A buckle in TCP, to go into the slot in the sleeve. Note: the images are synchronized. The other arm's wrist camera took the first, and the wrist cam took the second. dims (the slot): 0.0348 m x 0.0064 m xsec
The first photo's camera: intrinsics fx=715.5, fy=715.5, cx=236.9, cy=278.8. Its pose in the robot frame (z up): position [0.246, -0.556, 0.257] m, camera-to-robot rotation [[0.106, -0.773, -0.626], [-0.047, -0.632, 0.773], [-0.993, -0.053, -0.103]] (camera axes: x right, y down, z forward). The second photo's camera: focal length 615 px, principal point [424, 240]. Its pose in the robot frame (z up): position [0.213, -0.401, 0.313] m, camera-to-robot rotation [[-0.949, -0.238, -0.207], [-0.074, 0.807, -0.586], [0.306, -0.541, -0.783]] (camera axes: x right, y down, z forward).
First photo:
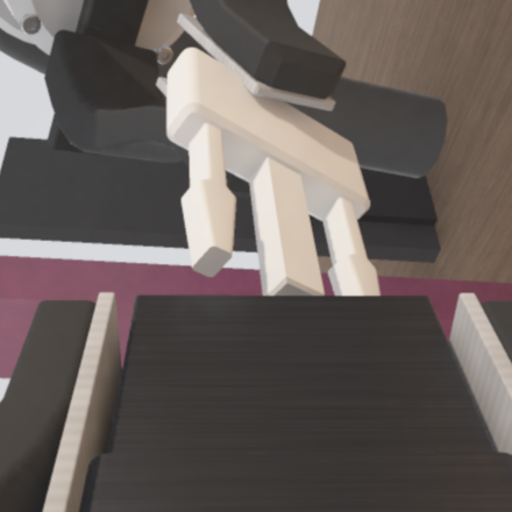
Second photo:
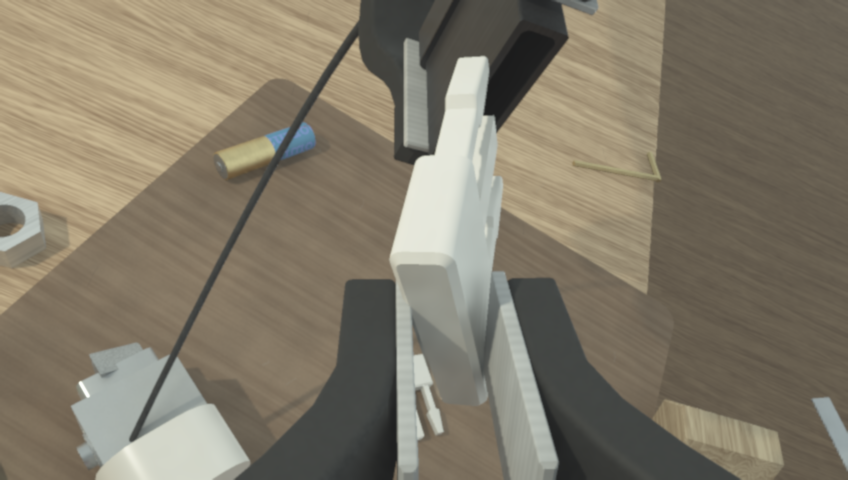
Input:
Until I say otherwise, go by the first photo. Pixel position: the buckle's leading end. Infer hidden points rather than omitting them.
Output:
[294, 299]
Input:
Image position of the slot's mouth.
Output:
[281, 324]
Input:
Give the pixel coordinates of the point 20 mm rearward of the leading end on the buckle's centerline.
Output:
[279, 203]
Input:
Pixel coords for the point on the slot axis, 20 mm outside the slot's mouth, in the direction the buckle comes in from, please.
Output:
[272, 247]
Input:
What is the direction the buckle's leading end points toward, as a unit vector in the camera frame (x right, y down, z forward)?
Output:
[0.06, 0.72, -0.69]
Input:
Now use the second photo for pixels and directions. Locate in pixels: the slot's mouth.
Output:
[490, 105]
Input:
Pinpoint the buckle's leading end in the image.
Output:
[482, 129]
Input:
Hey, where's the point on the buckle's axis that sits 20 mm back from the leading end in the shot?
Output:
[468, 209]
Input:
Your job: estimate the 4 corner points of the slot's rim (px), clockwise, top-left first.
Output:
[524, 28], [558, 40], [464, 165], [436, 158]
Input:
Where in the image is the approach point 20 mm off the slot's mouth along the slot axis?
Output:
[499, 194]
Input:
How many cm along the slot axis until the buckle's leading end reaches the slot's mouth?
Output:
0.44 cm
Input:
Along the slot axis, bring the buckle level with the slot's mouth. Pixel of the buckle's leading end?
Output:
[480, 111]
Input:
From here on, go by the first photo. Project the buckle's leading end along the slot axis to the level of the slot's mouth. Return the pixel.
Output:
[297, 318]
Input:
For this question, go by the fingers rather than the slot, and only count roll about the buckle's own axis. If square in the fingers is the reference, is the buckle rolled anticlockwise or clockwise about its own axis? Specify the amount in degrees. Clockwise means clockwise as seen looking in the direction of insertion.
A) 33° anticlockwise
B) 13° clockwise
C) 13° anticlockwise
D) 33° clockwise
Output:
C
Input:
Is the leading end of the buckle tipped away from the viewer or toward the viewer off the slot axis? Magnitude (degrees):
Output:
13° away
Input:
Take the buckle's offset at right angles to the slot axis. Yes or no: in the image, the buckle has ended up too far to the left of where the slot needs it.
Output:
No
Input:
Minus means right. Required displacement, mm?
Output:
2.1 mm
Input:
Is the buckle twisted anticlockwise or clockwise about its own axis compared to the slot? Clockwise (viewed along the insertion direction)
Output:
anticlockwise
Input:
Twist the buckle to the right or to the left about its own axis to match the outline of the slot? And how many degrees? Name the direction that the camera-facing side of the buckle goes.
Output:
34° left
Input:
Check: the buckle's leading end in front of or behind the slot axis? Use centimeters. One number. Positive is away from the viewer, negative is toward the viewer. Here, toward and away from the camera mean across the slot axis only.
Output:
-0.07
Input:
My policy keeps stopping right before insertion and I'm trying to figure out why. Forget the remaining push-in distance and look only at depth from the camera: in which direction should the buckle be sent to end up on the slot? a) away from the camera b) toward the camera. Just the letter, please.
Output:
a
